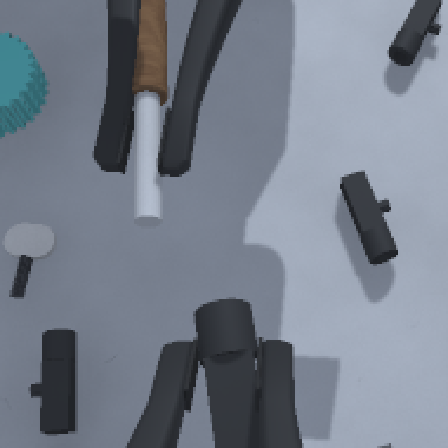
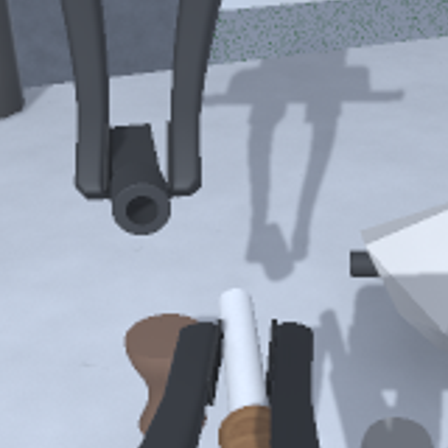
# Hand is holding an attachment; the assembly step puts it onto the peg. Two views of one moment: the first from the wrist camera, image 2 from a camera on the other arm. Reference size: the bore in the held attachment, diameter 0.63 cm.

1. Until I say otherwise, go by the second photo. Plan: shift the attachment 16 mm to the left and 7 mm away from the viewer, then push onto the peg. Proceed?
Not yet. That move goes the wrong way. Swing the attachment's back end 5 degrees to the right, pivoting on its leading end. Shift the attachment 16 mm to the right and 7 mm away from the viewer. Then slide it straight on.
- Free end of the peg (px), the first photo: x=148, y=221
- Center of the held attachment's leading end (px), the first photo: x=222, y=309
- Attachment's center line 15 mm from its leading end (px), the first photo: x=233, y=383
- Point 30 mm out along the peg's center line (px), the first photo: x=148, y=354
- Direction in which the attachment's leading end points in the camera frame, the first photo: [-0.18, -0.90, 0.39]
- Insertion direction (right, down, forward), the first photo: [-0.09, -0.92, 0.39]
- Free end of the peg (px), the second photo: x=235, y=303
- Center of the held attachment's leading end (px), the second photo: x=142, y=210
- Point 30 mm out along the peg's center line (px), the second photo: x=224, y=222
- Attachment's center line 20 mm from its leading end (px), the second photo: x=135, y=168
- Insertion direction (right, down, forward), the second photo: [0.16, 0.49, -0.85]
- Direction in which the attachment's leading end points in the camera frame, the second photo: [0.25, 0.49, -0.83]
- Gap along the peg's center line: 24 mm
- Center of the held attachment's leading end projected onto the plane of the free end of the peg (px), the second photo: x=139, y=275
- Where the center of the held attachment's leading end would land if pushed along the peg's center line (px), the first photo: x=217, y=200
